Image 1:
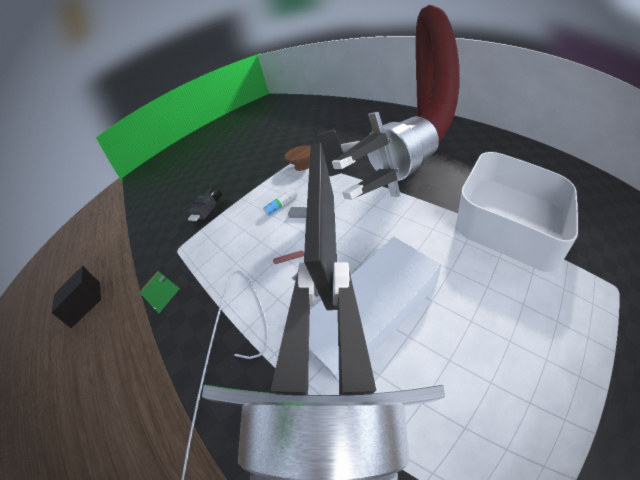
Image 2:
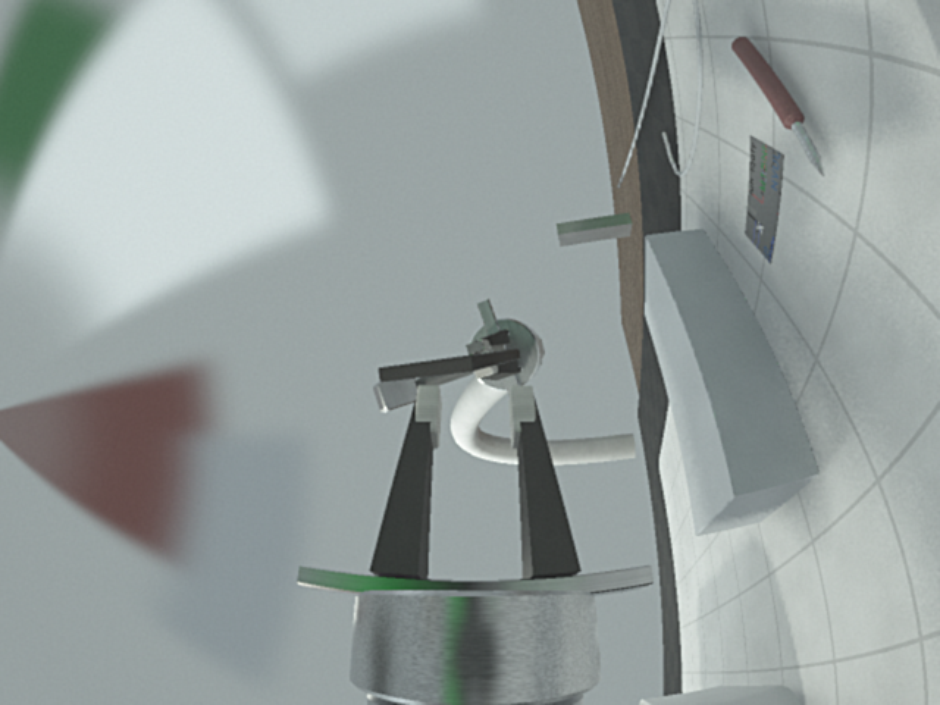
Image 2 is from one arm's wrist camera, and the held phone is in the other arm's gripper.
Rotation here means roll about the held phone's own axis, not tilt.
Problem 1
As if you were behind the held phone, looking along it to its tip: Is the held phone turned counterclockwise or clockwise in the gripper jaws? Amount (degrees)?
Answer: Counterclockwise, 12 degrees

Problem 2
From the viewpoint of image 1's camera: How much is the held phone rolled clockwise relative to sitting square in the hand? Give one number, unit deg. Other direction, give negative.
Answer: -12

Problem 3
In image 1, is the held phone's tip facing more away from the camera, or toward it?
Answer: Away

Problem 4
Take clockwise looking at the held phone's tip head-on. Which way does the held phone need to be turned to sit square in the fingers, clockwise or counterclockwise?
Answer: Counterclockwise
